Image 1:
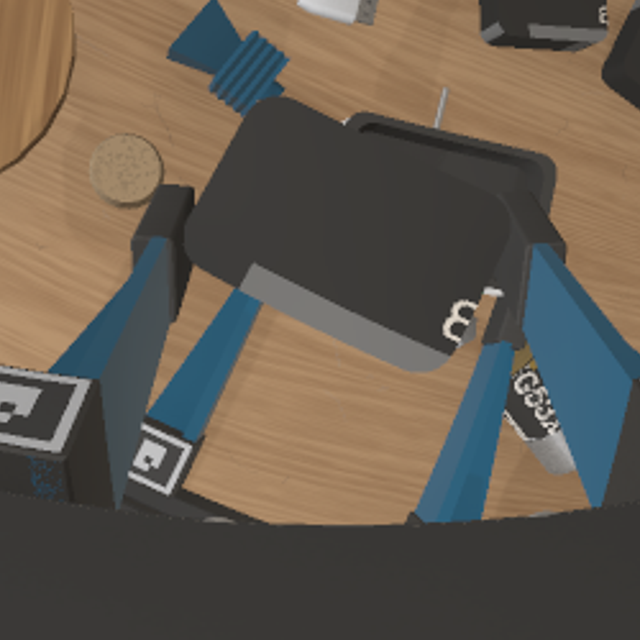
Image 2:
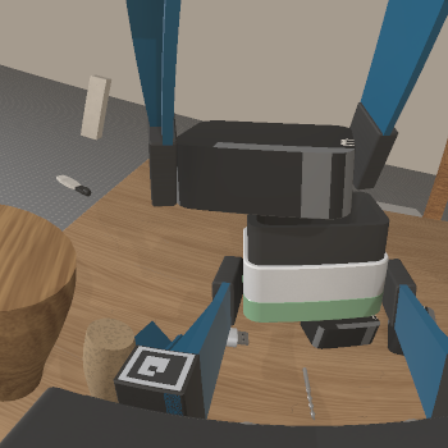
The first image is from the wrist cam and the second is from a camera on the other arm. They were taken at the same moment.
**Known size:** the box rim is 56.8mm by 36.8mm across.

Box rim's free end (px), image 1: (440, 203)
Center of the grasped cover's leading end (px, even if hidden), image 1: (345, 237)
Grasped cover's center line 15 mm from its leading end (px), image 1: (347, 235)
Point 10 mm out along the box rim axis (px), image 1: (447, 200)
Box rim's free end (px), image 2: (315, 207)
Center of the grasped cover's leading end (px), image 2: (267, 192)
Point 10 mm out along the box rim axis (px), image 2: (316, 185)
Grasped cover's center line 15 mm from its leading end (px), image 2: (267, 154)
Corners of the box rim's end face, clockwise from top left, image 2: (247, 191), (367, 191), (393, 223), (248, 227)
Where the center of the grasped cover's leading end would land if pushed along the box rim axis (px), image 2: (266, 223)
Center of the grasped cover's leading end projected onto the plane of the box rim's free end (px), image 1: (342, 237)

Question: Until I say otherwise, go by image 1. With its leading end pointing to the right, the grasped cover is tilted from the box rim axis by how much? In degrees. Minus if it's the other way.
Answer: 1

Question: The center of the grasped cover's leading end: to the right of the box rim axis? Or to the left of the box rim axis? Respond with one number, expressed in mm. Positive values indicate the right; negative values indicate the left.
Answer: -24.4

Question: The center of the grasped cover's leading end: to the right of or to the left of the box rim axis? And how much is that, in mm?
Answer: 24.4 mm left

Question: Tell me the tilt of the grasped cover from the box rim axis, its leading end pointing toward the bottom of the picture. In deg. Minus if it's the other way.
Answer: 0

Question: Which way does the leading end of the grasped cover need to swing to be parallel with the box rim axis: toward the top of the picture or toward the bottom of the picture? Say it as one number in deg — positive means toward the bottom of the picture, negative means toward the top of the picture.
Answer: 0

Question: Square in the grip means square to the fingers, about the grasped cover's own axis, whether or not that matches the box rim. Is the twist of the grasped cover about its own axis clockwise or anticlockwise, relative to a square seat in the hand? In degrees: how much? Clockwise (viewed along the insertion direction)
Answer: 26° clockwise

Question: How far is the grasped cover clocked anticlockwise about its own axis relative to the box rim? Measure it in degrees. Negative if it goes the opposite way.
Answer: -12

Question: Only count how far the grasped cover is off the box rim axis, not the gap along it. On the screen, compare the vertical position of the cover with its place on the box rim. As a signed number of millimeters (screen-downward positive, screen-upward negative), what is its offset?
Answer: +8.4 mm

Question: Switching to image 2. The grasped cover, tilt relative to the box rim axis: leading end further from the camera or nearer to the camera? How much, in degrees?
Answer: 0°

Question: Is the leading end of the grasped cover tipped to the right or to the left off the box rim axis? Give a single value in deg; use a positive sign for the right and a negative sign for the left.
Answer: 1

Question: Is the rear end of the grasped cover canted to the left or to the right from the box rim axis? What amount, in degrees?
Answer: 1° left
